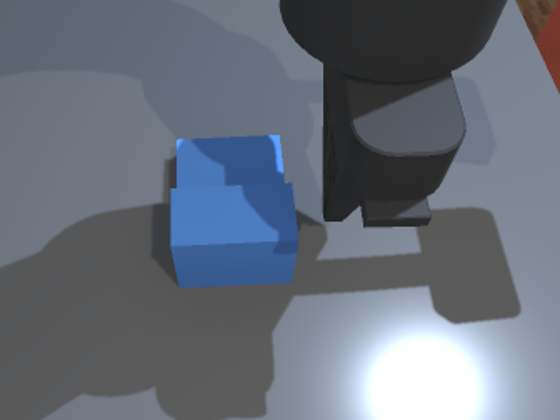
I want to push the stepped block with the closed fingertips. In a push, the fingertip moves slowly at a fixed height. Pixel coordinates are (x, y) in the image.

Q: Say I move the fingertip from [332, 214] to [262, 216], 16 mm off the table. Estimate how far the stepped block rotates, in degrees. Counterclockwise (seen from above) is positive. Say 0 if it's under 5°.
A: 0
